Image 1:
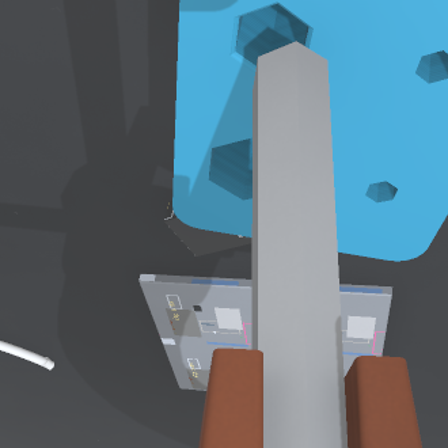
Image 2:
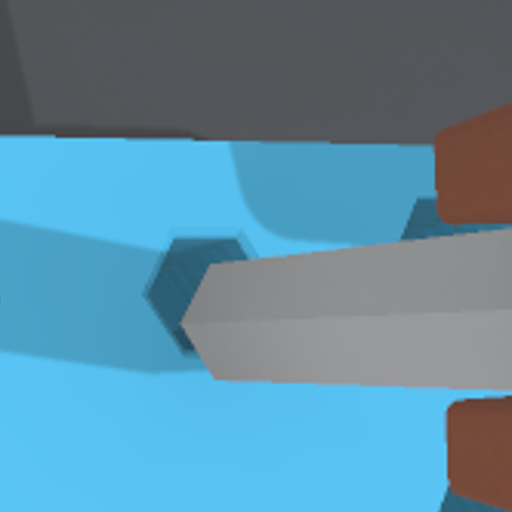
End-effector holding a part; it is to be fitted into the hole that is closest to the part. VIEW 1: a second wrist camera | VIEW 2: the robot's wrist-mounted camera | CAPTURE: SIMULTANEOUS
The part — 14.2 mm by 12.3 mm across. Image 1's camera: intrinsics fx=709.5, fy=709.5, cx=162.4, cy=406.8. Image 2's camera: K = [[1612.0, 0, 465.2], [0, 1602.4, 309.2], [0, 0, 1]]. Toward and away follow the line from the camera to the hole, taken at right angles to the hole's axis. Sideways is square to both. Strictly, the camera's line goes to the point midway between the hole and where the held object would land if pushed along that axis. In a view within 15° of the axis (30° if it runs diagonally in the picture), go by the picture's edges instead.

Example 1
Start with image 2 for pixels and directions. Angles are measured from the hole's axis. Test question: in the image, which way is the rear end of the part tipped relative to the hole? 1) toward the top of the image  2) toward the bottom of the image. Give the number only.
2

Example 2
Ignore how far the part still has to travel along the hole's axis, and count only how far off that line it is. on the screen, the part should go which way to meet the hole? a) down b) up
b

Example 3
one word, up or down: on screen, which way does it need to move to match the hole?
up

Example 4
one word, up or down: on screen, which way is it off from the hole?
down
